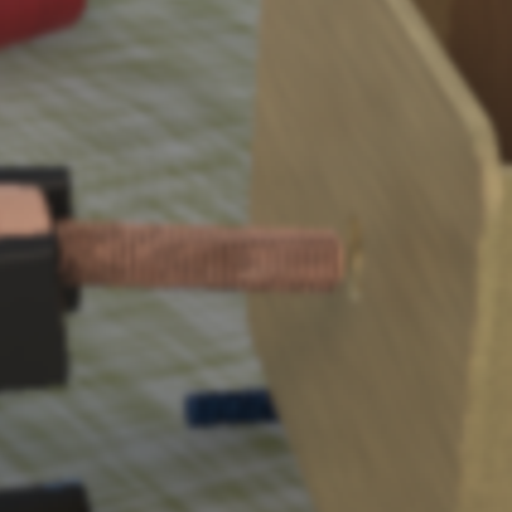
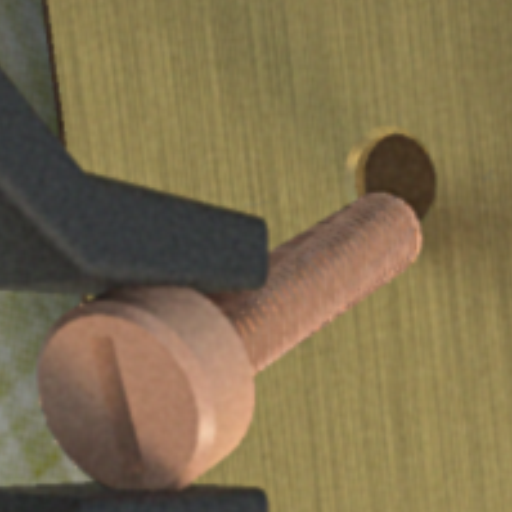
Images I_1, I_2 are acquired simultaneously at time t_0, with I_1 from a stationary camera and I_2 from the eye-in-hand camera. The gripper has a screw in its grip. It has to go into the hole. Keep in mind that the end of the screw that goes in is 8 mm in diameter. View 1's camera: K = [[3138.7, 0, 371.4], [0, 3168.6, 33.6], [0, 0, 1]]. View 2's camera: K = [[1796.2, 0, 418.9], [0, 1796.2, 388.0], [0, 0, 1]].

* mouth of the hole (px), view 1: (353, 256)
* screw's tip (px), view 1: (331, 261)
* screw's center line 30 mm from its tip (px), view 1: (99, 254)
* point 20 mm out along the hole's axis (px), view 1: (193, 259)
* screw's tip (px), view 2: (384, 232)
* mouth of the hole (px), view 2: (390, 182)
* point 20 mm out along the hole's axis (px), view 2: (260, 201)
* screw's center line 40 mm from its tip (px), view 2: (156, 380)
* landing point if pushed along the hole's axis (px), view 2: (406, 228)
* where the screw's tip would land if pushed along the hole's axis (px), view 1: (361, 261)
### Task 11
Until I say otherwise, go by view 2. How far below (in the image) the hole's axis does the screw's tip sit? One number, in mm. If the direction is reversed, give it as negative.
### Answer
+5
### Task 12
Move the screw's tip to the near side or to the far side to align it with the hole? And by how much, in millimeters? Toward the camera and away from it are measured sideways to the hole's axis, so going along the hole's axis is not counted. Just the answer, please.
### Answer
far side, 1 mm
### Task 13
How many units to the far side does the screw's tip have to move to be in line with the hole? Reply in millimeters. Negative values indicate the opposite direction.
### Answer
+1
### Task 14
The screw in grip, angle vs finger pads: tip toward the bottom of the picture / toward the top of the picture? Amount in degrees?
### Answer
up, 20.4°
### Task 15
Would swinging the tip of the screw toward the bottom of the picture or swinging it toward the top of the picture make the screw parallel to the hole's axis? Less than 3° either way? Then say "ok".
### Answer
down
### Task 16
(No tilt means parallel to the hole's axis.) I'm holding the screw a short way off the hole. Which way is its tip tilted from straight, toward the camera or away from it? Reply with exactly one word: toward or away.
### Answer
away
